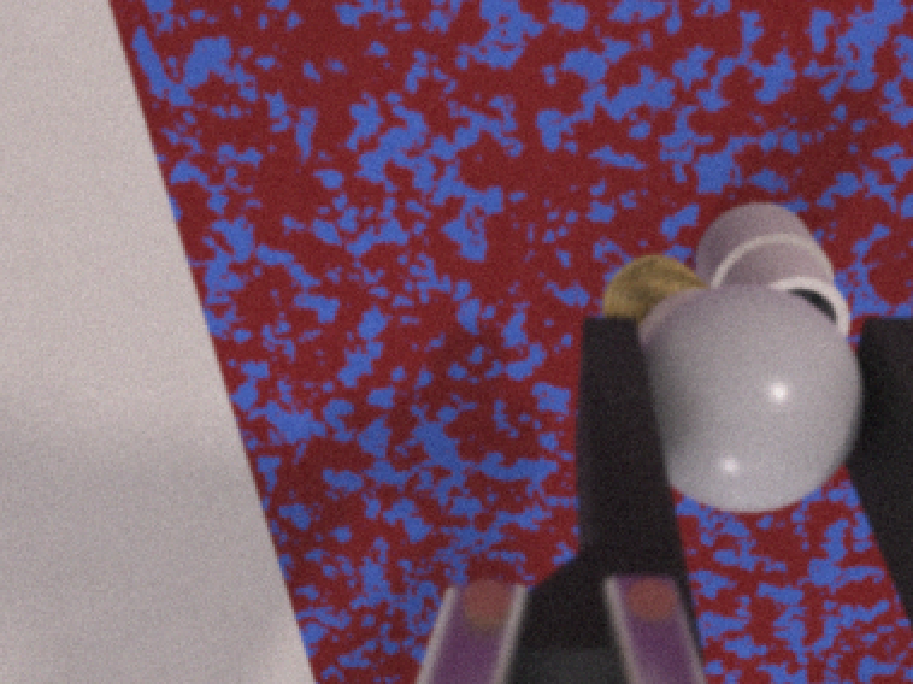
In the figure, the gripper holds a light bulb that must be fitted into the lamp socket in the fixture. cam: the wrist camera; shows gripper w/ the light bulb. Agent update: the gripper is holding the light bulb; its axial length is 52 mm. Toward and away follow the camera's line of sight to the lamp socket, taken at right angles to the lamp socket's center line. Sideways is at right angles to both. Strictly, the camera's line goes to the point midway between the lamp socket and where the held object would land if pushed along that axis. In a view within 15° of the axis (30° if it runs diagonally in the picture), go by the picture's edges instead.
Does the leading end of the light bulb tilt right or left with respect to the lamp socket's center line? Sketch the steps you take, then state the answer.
Leading end at (647, 299)
50 mm back along its center line: (790, 446)
If it were straight, that would be at (701, 471)
The difference has a component of 91.1 px right
At about 8.09 px/mm, that's 91.1 / 8.09 = 11.3 mm
Its rear end leans asin(11.3 / 50) = 13° that way, so its leading end points left
Final answer: Left
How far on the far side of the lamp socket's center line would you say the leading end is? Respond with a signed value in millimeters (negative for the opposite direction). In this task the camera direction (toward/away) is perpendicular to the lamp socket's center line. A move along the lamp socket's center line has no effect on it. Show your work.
Leading end at (647, 299), lamp socket at (792, 328)
Gap along the axis ≈ 33.5 mm
Pushed straight in, it lands at (624, 225)
Its miss has a component of 162.6 px toward the camera
Scale that way ≈ 4.45 px/mm
Offset = 162.6 / 4.45 = 36.5 mm
Final answer: -36.5
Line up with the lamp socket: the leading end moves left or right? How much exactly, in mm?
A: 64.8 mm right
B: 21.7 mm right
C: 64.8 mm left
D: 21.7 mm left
B
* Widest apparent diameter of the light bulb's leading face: 93 px
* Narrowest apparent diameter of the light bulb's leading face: 78 px
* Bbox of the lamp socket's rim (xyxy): [748, 288, 837, 366]
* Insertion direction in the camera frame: [0.00, -0.48, 0.88]
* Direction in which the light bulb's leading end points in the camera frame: [-0.22, -0.42, 0.88]
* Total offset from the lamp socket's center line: 42.4 mm
